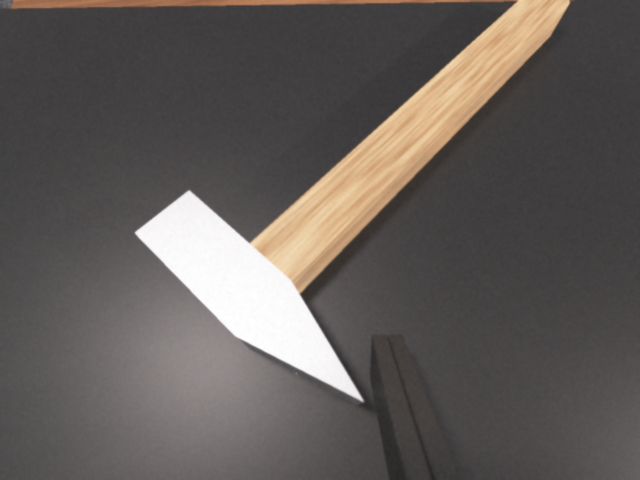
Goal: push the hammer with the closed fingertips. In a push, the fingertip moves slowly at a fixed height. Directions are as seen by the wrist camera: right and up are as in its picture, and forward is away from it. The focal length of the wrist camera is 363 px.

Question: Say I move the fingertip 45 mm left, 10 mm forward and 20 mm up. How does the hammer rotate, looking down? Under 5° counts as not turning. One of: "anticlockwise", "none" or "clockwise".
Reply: clockwise

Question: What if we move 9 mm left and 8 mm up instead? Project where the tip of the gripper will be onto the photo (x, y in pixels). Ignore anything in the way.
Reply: [353, 326]
